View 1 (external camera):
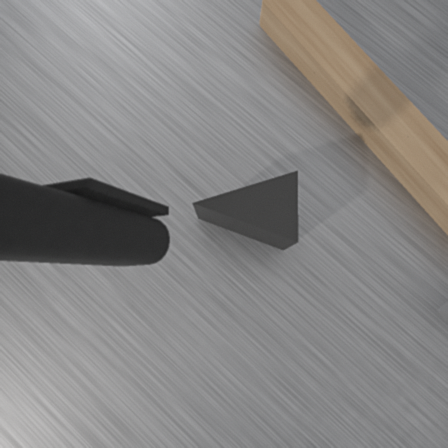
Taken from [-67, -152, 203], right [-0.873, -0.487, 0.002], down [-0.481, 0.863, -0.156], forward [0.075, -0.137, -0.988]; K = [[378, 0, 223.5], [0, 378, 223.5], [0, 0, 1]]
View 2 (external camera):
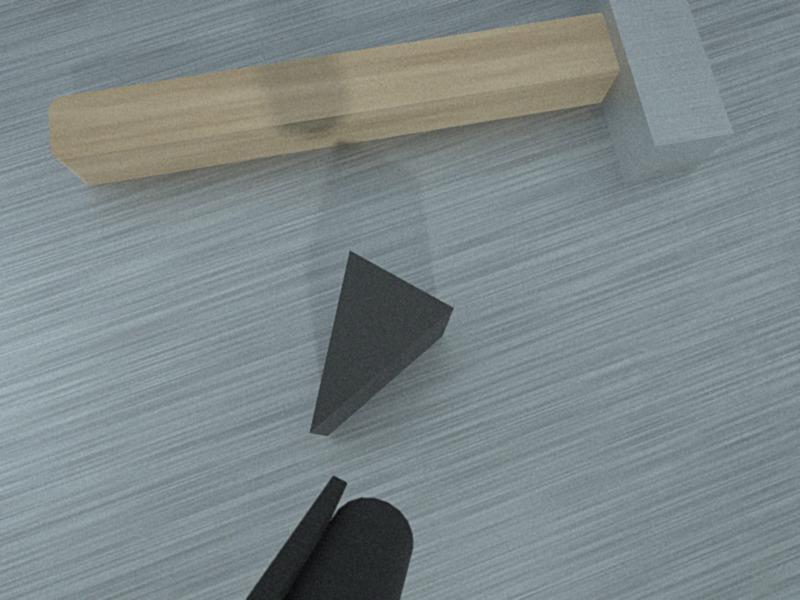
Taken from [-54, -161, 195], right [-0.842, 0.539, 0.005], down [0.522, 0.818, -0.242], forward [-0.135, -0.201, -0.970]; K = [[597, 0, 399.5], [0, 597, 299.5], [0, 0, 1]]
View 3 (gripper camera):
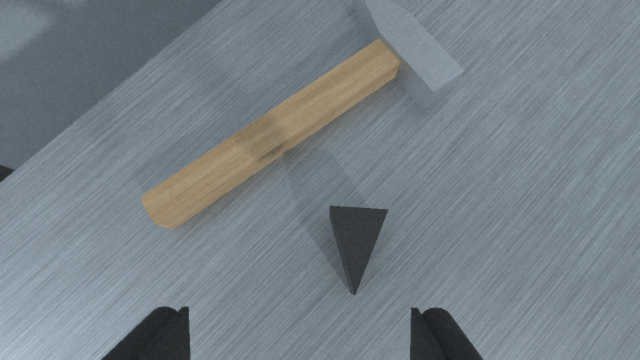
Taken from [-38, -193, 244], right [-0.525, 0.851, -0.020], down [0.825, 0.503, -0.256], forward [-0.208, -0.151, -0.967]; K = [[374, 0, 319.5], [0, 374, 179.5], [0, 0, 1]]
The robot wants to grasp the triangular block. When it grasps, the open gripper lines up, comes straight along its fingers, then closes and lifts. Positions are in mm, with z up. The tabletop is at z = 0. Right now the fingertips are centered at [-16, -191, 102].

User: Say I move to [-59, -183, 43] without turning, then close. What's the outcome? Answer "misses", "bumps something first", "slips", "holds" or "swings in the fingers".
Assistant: slips
